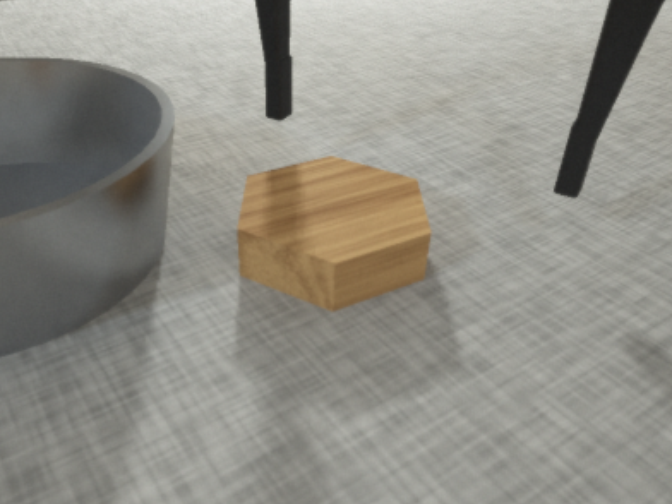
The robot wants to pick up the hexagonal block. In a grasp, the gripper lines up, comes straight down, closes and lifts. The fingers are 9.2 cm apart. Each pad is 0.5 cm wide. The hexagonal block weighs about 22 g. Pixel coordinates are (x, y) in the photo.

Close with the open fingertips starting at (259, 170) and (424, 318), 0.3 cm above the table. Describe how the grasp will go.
It's held firmly, and lifts cleanly.
